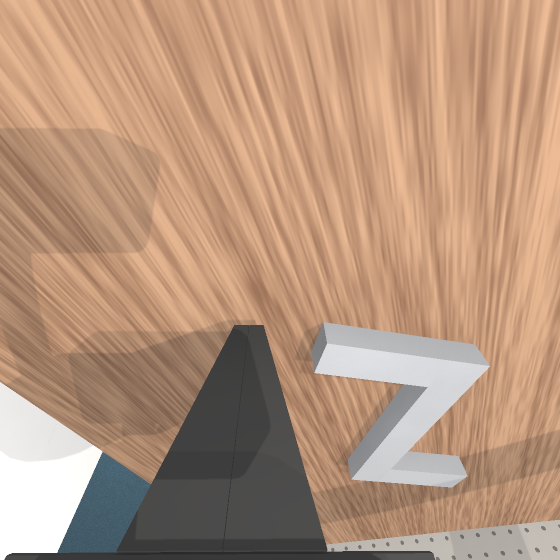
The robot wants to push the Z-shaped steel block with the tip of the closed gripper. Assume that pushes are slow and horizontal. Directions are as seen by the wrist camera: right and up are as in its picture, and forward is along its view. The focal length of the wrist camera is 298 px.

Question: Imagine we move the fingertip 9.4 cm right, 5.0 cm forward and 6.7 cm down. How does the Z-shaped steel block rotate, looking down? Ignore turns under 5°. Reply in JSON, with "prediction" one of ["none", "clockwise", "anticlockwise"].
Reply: {"prediction": "none"}

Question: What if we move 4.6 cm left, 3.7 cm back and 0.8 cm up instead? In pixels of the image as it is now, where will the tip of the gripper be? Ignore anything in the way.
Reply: (90, 333)
